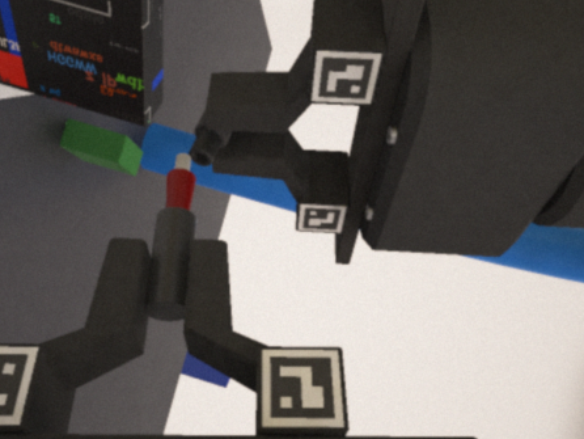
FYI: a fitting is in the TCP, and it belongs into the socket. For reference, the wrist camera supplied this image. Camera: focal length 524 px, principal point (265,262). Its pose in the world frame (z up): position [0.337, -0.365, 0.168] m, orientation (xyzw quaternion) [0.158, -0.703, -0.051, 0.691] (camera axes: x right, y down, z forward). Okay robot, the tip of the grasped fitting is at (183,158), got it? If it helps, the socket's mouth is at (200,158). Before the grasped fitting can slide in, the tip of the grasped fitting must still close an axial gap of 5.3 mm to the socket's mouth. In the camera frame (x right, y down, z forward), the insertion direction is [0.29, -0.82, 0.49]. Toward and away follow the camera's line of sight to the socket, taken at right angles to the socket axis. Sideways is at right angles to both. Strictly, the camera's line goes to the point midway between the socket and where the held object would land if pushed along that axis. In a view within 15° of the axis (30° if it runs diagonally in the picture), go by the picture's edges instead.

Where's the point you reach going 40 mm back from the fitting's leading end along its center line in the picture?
(169,281)
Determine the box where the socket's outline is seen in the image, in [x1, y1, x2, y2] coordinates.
[193, 153, 207, 163]
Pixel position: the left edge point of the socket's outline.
(193,154)
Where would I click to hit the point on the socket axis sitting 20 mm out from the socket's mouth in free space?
(174,211)
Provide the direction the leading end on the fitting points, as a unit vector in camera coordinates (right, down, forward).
[0.00, -0.85, 0.53]
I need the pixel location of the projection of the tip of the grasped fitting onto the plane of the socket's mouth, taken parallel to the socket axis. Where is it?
(190,144)
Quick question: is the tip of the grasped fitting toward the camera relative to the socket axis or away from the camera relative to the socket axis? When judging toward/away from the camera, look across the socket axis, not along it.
Toward
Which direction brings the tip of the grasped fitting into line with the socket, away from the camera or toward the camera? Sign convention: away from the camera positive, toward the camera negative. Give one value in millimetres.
4
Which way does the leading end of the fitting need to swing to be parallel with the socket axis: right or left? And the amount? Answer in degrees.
Right, 15°
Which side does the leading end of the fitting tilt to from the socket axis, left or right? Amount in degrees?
Left, 15°
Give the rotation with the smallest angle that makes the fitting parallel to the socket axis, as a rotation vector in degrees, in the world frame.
[-15, 6, 3]
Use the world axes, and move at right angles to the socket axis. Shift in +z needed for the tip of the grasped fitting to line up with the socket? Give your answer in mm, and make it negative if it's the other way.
3
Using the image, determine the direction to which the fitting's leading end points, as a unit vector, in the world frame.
[-0.40, -0.88, -0.27]
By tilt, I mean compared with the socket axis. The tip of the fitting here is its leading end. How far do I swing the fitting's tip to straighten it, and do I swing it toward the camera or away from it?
8°, toward the camera
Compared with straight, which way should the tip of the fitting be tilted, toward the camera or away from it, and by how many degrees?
Toward the camera, 8°
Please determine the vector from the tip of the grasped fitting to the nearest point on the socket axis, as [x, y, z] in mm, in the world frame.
[-4.4, 1.7, 3.0]
